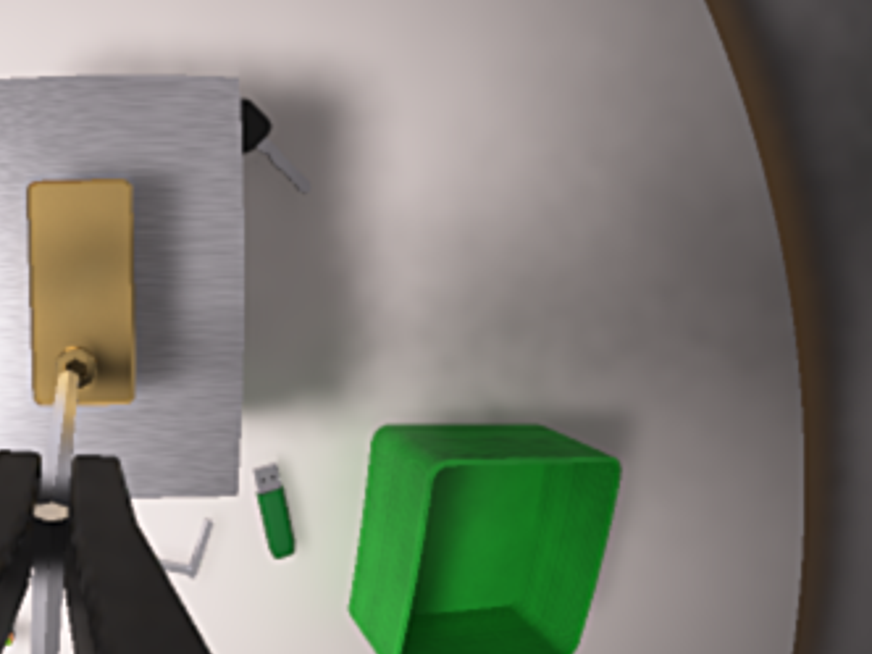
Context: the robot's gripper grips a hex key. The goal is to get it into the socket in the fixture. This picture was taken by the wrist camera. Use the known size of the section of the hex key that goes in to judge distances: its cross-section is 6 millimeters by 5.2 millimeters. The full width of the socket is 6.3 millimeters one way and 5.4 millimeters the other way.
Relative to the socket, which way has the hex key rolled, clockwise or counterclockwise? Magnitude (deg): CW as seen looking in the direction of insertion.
Unclear from this view: probably between 20° clockwise and 8° counterclockwise. A closer look or another angle would help.
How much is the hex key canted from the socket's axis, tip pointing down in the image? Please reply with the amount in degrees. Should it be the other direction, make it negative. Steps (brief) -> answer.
Tip at [68, 380]
50 mm back along its center line: [59, 452]
If it were straight, that would be at [62, 423]
The difference has a component of 30.0 px down in the image
At about 4.86 px/mm, that's 30.0 / 4.86 = 6.2 mm
Its rear end leans asin(6.2 / 50) = 7° that way, so its tip points up in the image
Answer: -7
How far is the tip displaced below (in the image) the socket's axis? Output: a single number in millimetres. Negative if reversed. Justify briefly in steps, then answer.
Tip at [68, 380], socket at [75, 370]
Gap along the axis ≈ 1.8 mm
Pushed straight in, it lands at [68, 379]
Its miss has a component of 9.1 px down in the image
Scale that way ≈ 3.65 px/mm
Offset = 9.1 / 3.65 = 2.5 mm
Answer: 2.5
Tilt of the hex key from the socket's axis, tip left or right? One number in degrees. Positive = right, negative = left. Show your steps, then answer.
Tip at [68, 380]
50 mm back along its center line: [59, 452]
If it were straight, that would be at [62, 423]
The difference has a component of 2.8 px left
At about 5.02 px/mm, that's 2.8 / 5.02 = 0.6 mm
Its rear end leans asin(0.6 / 50) = 1° that way, so its tip points right
Answer: 1
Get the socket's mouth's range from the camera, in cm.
18.8 cm
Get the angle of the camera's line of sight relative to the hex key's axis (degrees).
17°
